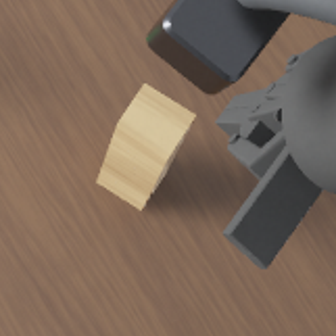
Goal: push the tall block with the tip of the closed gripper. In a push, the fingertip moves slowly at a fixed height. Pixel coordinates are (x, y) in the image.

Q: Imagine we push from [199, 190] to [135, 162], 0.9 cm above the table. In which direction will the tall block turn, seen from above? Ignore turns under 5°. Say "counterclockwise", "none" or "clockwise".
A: counterclockwise

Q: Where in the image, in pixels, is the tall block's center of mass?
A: [142, 151]
